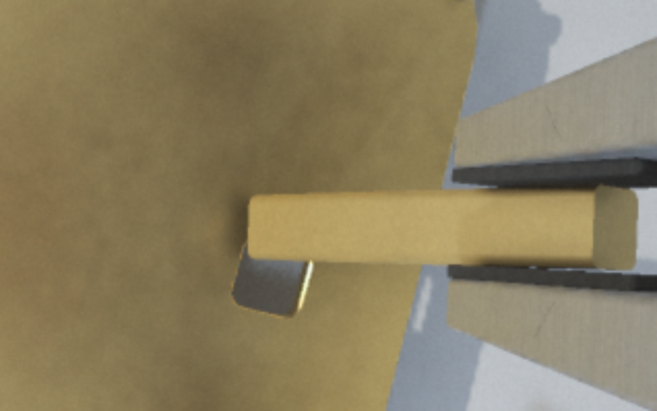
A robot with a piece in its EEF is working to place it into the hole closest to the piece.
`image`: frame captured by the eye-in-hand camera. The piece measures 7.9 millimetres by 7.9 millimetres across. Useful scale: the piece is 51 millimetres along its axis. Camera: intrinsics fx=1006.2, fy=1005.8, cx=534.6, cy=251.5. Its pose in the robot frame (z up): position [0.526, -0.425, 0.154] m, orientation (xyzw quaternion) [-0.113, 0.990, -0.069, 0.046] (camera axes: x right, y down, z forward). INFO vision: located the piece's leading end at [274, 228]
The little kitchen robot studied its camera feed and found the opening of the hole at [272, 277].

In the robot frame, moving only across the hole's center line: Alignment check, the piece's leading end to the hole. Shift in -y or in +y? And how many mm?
+y, 5.9 mm
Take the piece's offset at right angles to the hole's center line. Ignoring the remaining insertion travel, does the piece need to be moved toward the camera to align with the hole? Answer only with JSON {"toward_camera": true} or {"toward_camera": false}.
{"toward_camera": false}
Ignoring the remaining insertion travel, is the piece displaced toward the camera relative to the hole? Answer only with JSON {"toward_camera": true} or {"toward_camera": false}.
{"toward_camera": true}
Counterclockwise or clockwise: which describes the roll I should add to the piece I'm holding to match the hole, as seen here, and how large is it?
Clockwise, 12°.
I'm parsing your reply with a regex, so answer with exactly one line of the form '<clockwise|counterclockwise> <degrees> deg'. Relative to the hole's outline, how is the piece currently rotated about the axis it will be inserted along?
counterclockwise 12 deg
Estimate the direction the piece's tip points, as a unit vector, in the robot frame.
[0.84, 0.09, -0.53]
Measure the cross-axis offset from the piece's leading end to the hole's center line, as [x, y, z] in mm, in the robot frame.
[-1.8, 5.9, -1.4]
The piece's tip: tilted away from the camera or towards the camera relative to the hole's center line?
towards
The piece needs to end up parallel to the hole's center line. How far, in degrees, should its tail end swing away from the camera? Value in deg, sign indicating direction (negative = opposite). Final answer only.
-21
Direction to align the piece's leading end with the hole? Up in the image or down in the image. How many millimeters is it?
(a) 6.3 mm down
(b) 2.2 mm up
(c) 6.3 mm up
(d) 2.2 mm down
a
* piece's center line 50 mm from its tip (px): [610, 228]
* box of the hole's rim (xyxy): [228, 234, 313, 319]
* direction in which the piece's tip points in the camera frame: [-0.80, -0.01, 0.60]
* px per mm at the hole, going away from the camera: 7.6
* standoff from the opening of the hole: 3.0 mm
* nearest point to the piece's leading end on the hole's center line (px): [279, 278]
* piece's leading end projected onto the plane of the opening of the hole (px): [267, 228]
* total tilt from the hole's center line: 21 degrees
